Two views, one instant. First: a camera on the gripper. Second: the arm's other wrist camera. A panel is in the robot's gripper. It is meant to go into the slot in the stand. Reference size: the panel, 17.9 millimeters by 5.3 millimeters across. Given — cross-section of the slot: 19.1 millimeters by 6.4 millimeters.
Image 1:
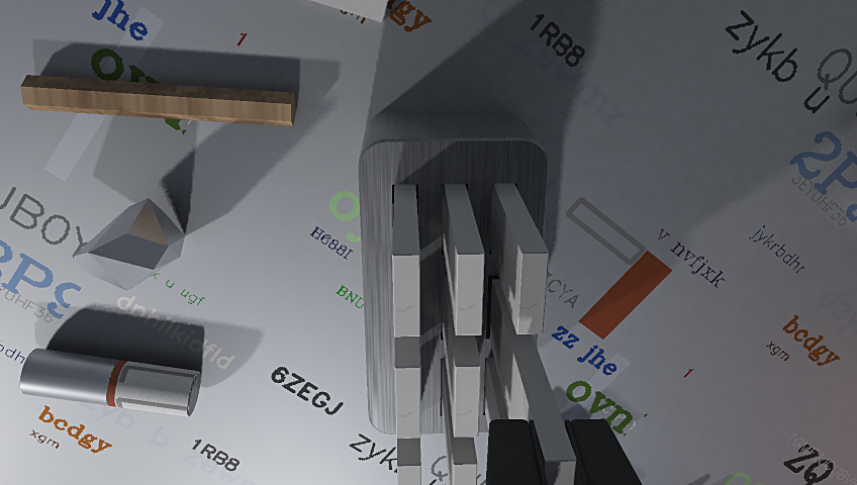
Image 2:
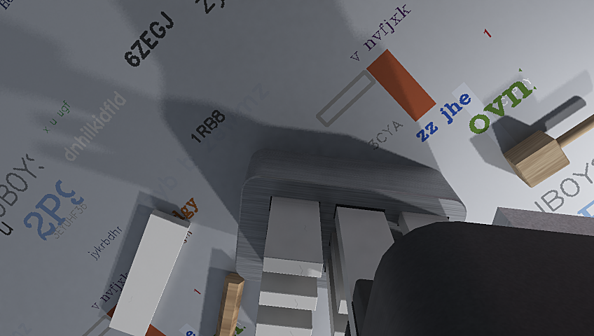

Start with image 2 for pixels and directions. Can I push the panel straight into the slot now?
Yes. It's lined up and straight, so guide it straight in.

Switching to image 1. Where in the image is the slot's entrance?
(499, 307)

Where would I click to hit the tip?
(500, 309)

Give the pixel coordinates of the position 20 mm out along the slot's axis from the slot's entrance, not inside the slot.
(510, 347)

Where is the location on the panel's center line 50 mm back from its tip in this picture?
(536, 430)

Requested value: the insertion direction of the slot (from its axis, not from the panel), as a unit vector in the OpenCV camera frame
[-0.04, -0.38, 0.92]

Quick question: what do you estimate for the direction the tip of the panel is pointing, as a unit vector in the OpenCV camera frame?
[-0.04, -0.38, 0.92]

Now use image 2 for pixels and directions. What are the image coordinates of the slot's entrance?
(359, 214)

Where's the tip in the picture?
(359, 215)

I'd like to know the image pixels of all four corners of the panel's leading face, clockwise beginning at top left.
(336, 206), (383, 211), (381, 224), (334, 218)

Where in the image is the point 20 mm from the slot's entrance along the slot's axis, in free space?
(365, 240)

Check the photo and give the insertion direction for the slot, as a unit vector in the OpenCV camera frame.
[0.01, -0.36, 0.93]

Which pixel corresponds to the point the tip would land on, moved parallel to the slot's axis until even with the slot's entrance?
(358, 213)

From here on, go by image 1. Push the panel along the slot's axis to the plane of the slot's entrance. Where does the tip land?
(500, 306)

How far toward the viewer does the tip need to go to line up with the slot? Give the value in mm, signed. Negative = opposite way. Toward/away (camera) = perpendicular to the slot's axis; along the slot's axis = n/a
-0.2
